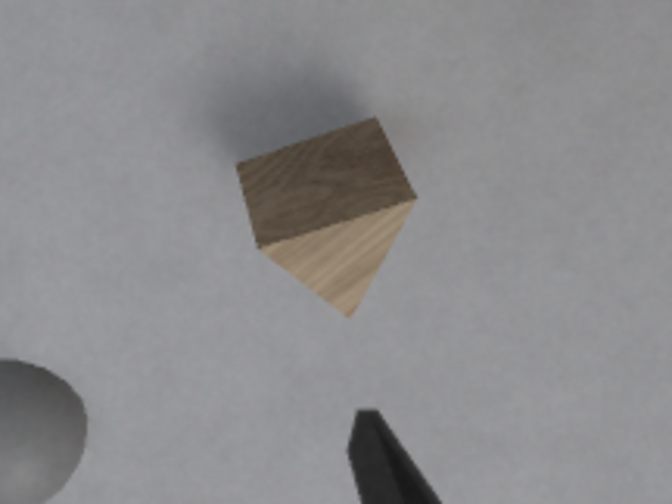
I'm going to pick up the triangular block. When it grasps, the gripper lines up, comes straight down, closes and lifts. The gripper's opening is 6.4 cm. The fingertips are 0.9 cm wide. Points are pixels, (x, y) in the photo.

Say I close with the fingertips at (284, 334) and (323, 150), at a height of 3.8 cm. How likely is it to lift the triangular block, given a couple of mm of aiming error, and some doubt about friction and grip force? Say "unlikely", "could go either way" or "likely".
could go either way
